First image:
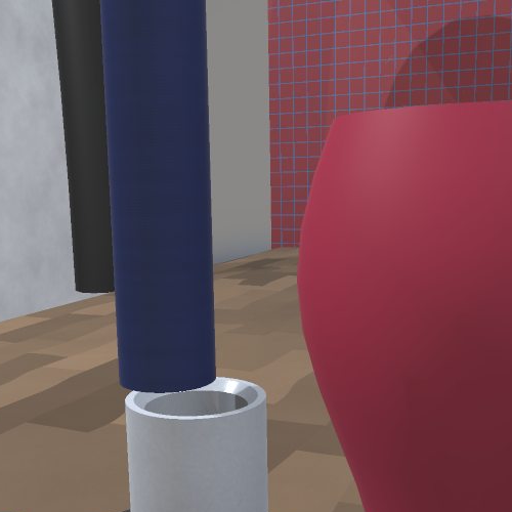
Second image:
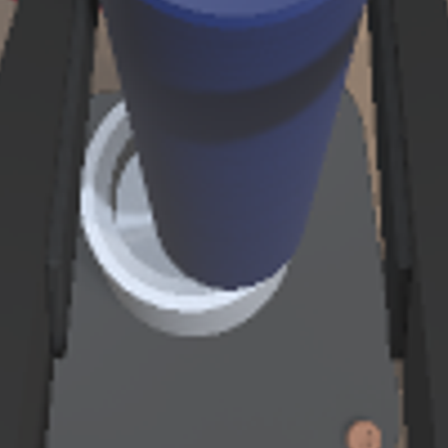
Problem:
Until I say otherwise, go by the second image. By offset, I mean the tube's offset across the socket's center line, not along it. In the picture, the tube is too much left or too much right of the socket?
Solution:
Too much right
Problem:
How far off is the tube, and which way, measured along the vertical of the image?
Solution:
2 mm toward the bottom
